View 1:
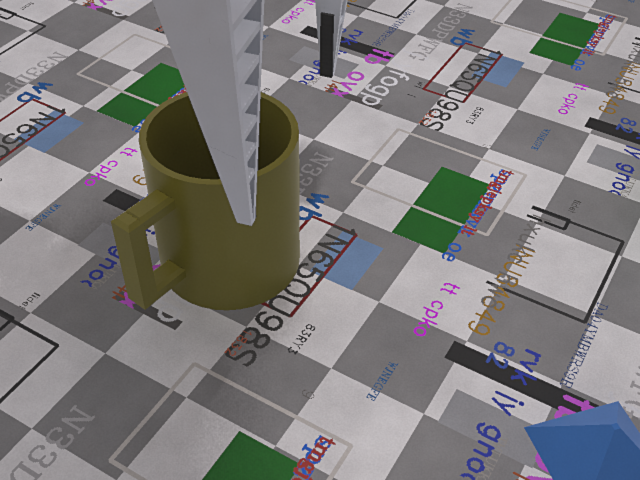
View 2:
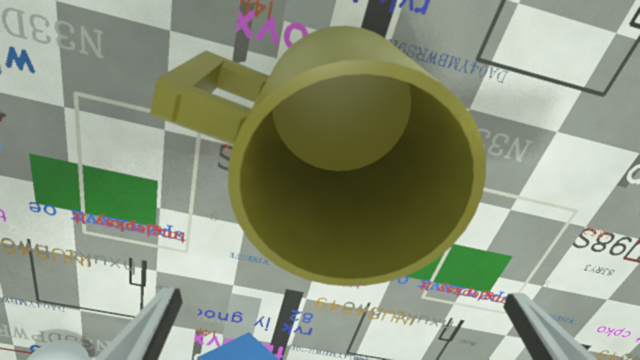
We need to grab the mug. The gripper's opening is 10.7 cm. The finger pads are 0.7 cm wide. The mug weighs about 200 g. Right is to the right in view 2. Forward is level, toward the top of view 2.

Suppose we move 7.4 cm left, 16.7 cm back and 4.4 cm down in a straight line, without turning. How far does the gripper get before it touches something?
All the way
